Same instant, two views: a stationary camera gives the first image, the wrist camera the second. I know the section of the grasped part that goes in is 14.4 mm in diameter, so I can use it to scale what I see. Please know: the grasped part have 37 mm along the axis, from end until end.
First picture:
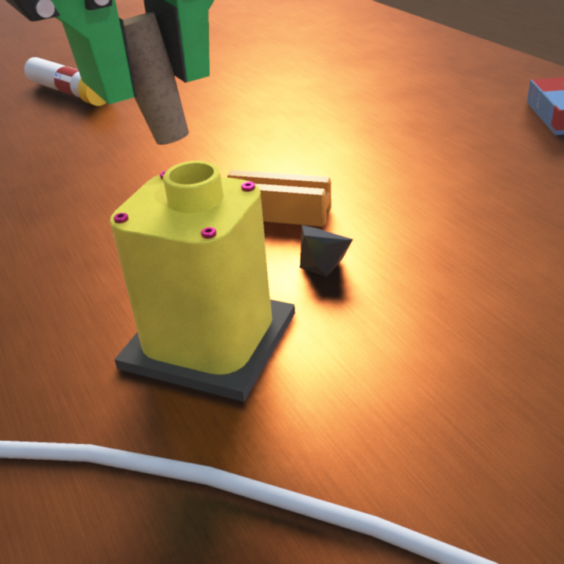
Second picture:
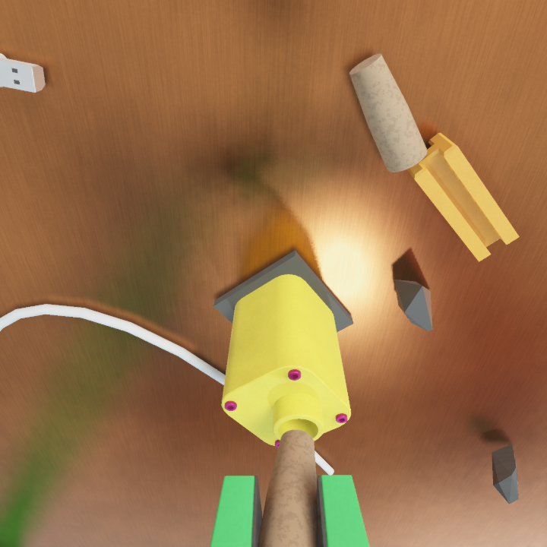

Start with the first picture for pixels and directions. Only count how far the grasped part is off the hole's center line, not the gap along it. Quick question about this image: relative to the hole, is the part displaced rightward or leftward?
It's displaced leftward.
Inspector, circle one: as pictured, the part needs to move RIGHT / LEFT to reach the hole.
Right
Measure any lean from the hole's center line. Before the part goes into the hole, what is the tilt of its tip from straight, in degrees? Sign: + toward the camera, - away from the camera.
+8°
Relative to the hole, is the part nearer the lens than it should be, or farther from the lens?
Farther
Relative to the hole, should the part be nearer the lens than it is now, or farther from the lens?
Nearer
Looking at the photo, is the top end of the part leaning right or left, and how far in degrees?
Left, 10°
